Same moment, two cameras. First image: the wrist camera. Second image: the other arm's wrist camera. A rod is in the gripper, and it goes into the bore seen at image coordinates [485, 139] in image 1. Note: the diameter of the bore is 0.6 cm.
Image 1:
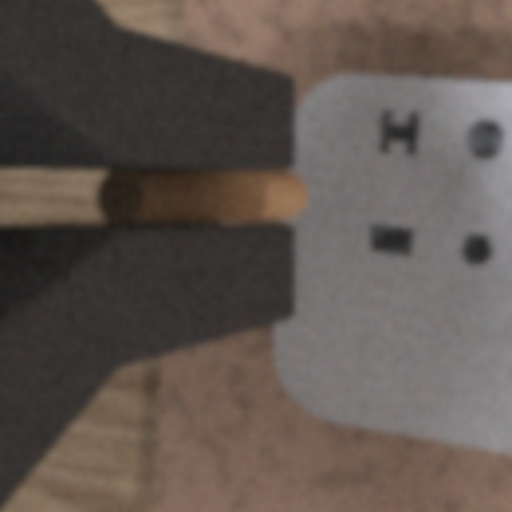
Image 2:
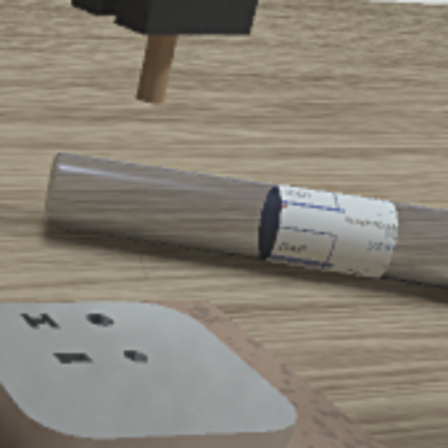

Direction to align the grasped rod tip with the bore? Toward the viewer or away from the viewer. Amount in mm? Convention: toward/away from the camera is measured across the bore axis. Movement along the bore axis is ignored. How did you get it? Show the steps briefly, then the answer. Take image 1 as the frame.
Image 1: tip at (287, 194), bore at (485, 139)
Image 2: tip at (149, 99), bore at (99, 319)
Let g be the gap along the axis, d the offset away from image 1's camera, and s the offset downward in image 1
s ≈ 7.0 mm
In image 1 it looks 22.0 mm out along the axis: 0.37 g + 0.93 d - 0.04 s = 22.0
In image 2 it looks 42.7 mm out along the axis: 0.92 g - 0.24 d - 0.33 s = 42.7
Solving: g = 50.0 mm, d = 4.1 mm
=> 4.1 mm toward
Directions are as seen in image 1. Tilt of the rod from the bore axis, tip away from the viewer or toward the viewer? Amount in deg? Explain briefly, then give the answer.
Tip at (287, 194)
30 mm back along its center line: (128, 197)
If it were straight, that would be at (129, 200)
The difference has a component of 0.6 px away from the viewer
At about 8.79 px/mm, that's 0.6 / 8.79 = 0.1 mm
Its tail end leans asin(0.1 / 30) = 0° that way
=> 0°
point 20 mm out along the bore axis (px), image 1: (429, 137)
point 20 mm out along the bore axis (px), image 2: (118, 231)
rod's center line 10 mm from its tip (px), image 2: (160, 48)
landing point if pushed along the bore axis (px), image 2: (99, 336)
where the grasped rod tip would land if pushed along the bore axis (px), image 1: (458, 188)
